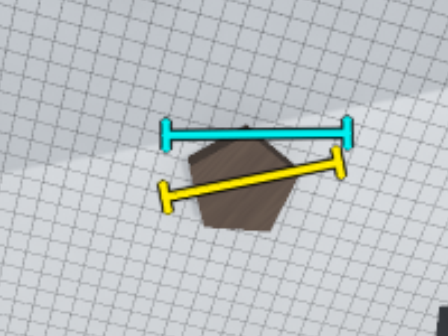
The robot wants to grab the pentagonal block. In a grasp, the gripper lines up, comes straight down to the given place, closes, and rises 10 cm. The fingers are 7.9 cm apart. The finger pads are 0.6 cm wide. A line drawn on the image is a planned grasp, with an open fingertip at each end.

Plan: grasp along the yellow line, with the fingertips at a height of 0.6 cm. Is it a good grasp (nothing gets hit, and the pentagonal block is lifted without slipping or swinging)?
Yes
